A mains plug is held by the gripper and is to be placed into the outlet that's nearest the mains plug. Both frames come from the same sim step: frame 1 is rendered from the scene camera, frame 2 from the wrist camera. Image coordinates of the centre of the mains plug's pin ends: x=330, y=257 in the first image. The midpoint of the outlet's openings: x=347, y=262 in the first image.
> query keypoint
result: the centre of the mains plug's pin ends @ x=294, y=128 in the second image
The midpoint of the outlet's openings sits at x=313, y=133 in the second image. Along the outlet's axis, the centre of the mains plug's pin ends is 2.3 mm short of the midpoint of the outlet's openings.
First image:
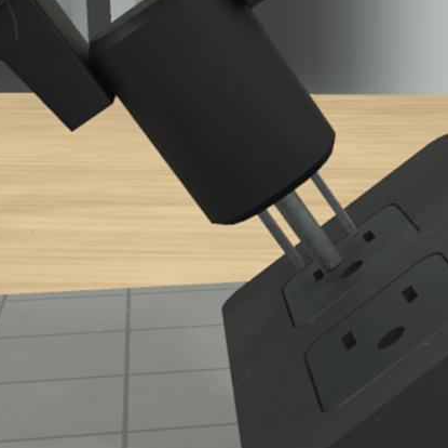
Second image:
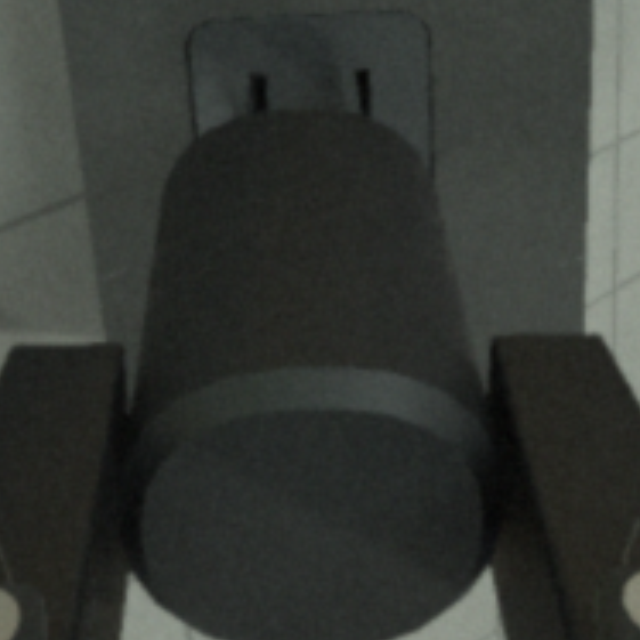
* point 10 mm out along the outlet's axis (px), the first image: x=316, y=222
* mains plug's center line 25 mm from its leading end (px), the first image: x=258, y=155
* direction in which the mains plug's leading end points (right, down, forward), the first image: [0.54, 0.78, 0.30]
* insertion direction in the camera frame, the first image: [0.59, 0.77, 0.26]
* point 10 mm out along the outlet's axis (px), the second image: x=312, y=175
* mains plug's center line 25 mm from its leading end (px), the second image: x=300, y=252
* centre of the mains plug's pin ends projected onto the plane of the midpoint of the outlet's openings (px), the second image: x=295, y=119
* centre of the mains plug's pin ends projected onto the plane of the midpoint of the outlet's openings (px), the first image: x=337, y=265
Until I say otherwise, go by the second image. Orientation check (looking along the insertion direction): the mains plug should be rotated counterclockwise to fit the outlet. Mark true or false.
True
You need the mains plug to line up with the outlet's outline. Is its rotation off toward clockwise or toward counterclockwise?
It's off toward clockwise.
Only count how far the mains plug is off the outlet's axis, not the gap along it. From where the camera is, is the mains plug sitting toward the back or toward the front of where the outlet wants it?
front
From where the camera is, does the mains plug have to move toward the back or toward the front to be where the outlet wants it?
back
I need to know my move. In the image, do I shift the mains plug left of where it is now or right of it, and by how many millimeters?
Right of it, 2.3 mm
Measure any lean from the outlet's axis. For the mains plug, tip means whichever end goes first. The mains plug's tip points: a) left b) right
a
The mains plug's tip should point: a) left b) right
b
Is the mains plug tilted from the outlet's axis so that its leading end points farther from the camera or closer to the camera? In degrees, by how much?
2° closer
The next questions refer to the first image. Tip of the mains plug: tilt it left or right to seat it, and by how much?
Right by 2°
